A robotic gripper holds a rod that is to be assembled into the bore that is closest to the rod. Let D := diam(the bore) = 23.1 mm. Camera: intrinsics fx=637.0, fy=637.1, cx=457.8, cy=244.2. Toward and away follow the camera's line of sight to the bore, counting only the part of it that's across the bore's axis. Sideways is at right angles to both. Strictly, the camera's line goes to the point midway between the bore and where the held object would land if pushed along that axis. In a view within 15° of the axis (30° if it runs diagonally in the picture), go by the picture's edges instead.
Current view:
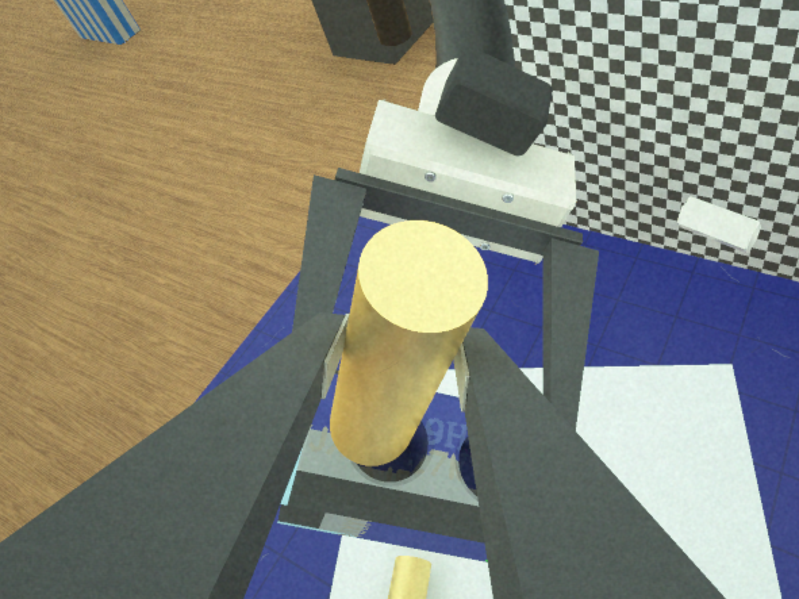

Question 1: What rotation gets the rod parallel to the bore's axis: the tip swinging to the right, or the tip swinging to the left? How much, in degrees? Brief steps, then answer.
Tip at x=372, y=423
50 mm back along its center line: x=400, y=341
If it were straight, that would be at x=409, y=340
The difference has a component of 7.9 px to the left
At about 4.94 px/mm, that's 7.9 / 4.94 = 1.6 mm
Its rear end leans asin(1.6 / 50) = 2° that way, so its tip points to the right
Answer: Left, 2 degrees

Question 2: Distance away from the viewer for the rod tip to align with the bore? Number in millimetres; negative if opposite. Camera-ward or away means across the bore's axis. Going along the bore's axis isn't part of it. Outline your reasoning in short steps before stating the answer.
Tip at x=372, y=423, bore at x=390, y=439
Gap along the axis ≈ 16.8 mm
Pushed straight in, it lands at x=363, y=443
Its miss has a component of 15.7 px toward the viewer
Scale that way ≈ 3.46 px/mm
Offset = 15.7 / 3.46 = 4.5 mm
Answer: 4.5

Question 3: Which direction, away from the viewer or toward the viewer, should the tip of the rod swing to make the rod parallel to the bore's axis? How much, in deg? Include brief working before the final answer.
If it were straight, the rod would be seen about 21° from end-on
It's seen about 20° from end-on
Its rear end leans 21 - 20 = 1° toward the viewer, so its tip points away from the viewer
Answer: Toward, 1 degree

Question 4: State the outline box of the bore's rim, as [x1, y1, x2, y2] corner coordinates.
[350, 401, 429, 480]

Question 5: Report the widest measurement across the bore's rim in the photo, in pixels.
80 px

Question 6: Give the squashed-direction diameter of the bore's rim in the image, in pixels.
78 px

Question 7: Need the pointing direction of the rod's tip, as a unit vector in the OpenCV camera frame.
[-0.22, 0.56, 0.80]

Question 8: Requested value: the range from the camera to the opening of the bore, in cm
19.4 cm

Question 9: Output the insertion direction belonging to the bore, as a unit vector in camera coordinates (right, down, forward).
[-0.26, 0.56, 0.79]
